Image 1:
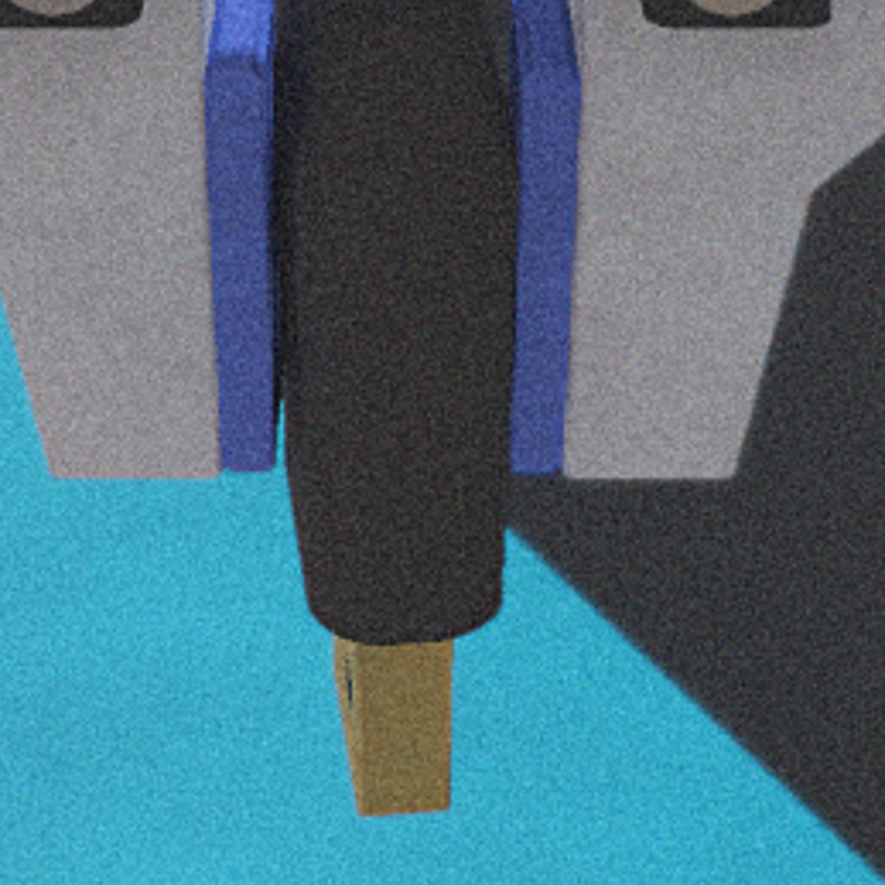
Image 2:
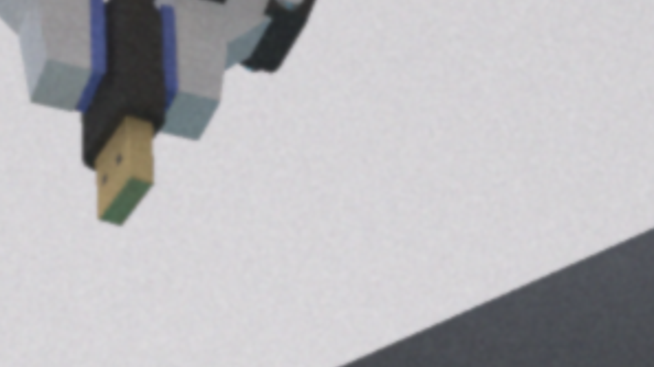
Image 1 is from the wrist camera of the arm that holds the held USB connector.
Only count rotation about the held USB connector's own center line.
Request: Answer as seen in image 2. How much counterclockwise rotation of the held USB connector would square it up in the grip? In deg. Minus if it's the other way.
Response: +6.8
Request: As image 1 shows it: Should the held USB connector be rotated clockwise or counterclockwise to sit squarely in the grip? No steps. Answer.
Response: Clockwise
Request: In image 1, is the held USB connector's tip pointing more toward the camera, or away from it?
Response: Away
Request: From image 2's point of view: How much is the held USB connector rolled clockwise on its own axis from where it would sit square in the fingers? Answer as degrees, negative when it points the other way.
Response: +6.8
